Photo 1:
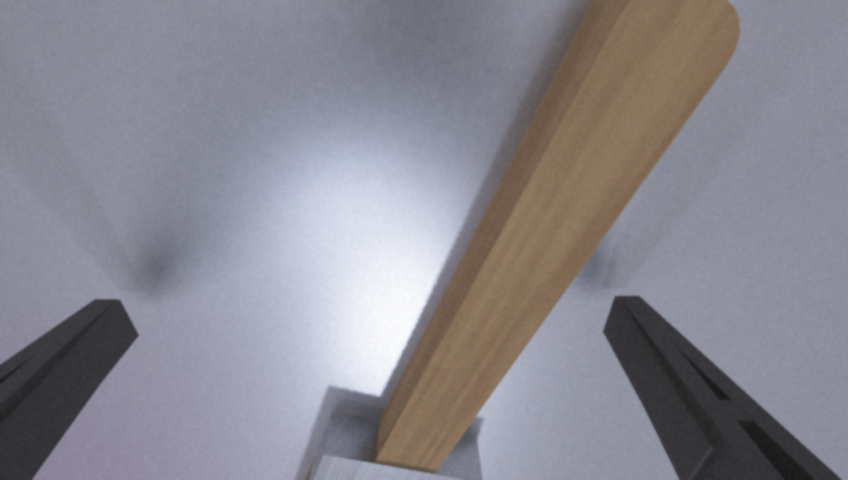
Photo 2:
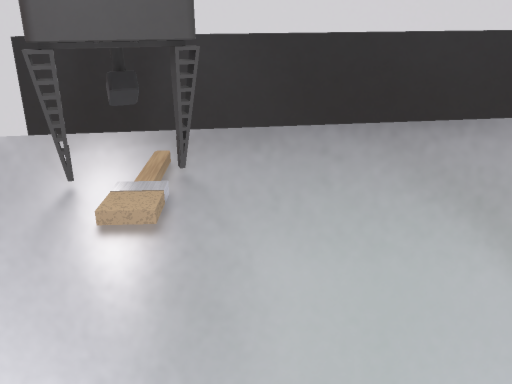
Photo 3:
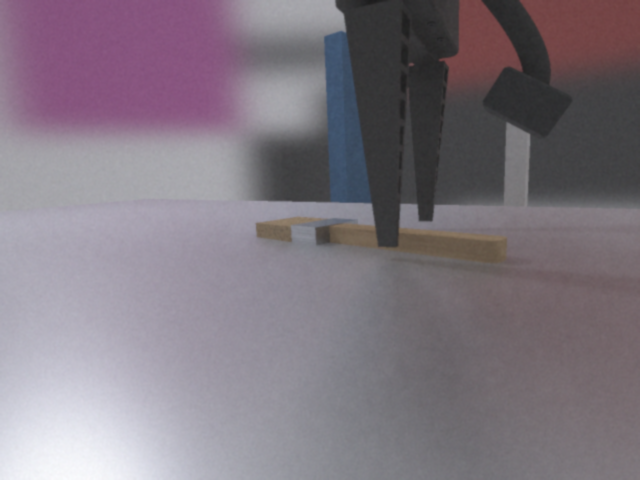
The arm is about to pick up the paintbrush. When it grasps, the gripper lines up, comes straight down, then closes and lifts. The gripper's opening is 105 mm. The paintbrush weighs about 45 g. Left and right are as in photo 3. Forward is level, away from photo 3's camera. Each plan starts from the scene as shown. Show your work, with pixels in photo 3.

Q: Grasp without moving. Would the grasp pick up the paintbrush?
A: Open fingertips: (389, 245) and (425, 221)
Their height above the table: 7 mm
Way in: clear.
The fingers overlap it by 5 mm from their tips.
Width at the pads: 18 mm
Once gripped, the pads press on it head-on.
Weight: about 45 g
Center of mass: (342, 232), 51 mm horizontally from the middle of where it's gripped
The pads can hold that.
Answer: Yes

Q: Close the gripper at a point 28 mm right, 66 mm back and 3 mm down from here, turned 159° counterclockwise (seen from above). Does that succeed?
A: Open fingertips: (438, 274) and (524, 239)
Their height above the table: 4 mm
Way in: clear.
The fingers overlap it by 8 mm from their tips.
Width at the pads: 17 mm
Once gripped, the pads press on it head-on.
Weight: about 45 g
Center of mass: (342, 232), 109 mm horizontally from the middle of where it's gripped
The pads can hold that.
Answer: Yes.

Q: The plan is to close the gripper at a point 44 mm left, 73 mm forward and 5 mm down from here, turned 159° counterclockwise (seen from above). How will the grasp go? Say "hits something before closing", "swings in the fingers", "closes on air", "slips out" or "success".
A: Open fingertips: (297, 235) and (379, 220)
Their height above the table: 2 mm
Way in: a finger hits the paintbrush at (292, 223).
Answer: hits something before closing

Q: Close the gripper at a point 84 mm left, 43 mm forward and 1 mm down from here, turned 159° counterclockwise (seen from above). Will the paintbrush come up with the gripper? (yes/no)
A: Open fingertips: (239, 239) and (339, 221)
Their height above the table: 6 mm
Way in: clear.
The fingers overlap it by 6 mm from their tips.
Width at the pads: 46 mm
Once gripped, the pads press on it head-on.
Weight: about 45 g
Center of mass: (342, 232), 47 mm horizontally from the middle of where it's gripped
The pads can hold that.
Answer: yes

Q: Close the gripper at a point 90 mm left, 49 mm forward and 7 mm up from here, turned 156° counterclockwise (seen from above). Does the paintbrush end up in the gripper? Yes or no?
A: Open fingertips: (229, 227) and (334, 212)
Their height above the table: 14 mm
Way in: clear.
Between the pads: nothing. They close 2 mm short of it.
Answer: No
